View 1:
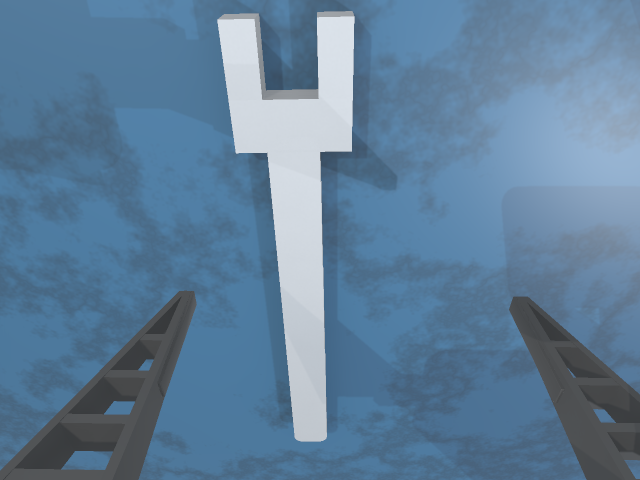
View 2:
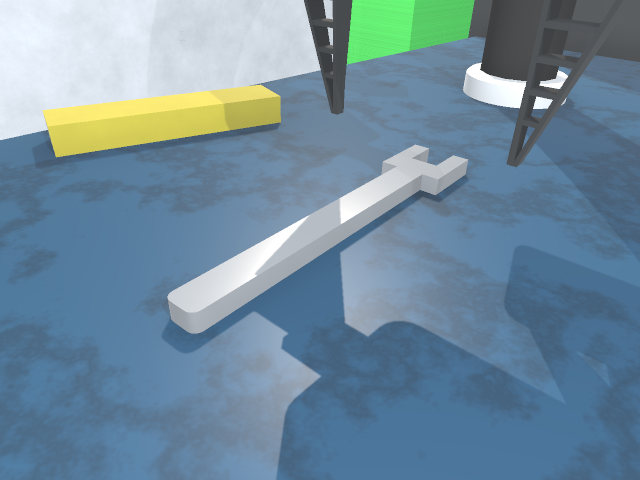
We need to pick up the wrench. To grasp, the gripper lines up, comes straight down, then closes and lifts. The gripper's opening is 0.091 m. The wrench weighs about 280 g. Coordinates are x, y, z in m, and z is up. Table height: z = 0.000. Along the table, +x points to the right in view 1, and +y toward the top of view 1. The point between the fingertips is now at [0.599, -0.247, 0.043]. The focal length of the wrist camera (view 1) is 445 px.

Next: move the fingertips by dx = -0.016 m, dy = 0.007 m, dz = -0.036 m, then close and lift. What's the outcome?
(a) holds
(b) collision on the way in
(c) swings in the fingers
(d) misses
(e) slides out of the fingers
a

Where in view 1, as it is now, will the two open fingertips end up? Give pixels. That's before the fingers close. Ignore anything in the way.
[172, 211] and [435, 215]

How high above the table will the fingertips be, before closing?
0.006 m

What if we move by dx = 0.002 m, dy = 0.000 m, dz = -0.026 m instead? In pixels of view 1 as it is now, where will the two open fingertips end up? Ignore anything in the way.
[219, 245] and [489, 250]

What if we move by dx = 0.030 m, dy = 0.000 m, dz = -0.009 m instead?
[301, 277] and [599, 282]

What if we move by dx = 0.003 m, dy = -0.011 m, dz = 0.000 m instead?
[209, 325] and [510, 330]

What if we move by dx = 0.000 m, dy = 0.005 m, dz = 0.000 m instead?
[193, 285] and [514, 291]
